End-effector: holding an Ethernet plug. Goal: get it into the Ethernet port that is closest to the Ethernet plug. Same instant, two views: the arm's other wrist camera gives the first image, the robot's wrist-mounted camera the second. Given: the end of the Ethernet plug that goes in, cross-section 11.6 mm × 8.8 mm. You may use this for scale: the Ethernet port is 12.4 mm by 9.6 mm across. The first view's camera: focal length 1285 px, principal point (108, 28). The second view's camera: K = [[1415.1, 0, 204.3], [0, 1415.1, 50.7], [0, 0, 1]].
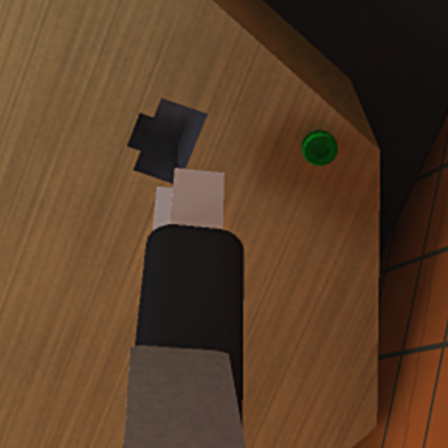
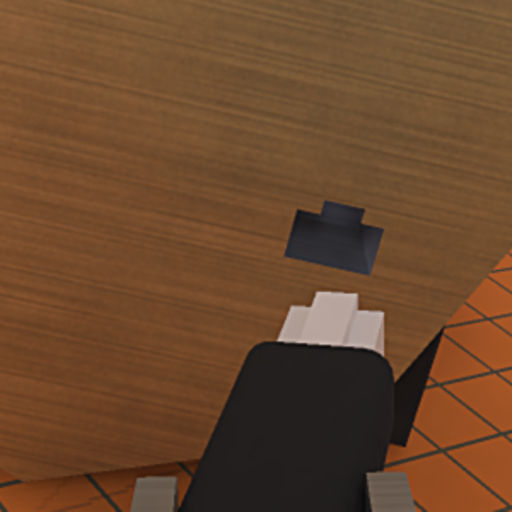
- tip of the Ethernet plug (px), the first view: (196, 204)
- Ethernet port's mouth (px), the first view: (170, 142)
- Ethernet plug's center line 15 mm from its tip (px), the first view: (191, 277)
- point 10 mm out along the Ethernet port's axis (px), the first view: (170, 169)
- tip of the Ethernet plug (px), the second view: (338, 332)
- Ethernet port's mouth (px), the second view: (333, 242)
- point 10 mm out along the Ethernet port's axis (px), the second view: (339, 275)
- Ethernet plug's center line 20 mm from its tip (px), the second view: (312, 411)
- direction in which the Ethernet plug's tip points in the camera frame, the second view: [0.23, -0.26, 0.94]
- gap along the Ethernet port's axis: 18.8 mm
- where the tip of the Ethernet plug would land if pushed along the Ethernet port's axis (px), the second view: (327, 265)
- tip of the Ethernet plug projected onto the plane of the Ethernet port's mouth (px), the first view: (192, 149)
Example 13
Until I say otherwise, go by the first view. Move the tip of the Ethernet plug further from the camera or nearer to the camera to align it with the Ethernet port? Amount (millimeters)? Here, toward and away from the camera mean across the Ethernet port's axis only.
1.4 mm nearer
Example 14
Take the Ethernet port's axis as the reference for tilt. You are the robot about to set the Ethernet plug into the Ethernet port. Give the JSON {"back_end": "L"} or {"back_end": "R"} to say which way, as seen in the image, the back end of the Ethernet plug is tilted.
{"back_end": "L"}
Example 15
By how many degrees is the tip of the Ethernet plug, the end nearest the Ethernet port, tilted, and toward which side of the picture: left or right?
4.2° to the right
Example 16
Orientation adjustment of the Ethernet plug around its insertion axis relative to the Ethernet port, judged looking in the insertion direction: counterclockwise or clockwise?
clockwise
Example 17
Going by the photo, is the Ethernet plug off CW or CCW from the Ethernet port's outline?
It's off 15.9° CCW.
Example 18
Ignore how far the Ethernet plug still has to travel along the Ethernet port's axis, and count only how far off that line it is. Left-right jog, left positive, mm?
3.3 mm
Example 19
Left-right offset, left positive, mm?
-3.3 mm
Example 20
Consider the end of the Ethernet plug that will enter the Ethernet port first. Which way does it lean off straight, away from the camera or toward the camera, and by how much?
Toward the camera, 12.2°
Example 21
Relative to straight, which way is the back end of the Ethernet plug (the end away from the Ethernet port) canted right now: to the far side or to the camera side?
Far side
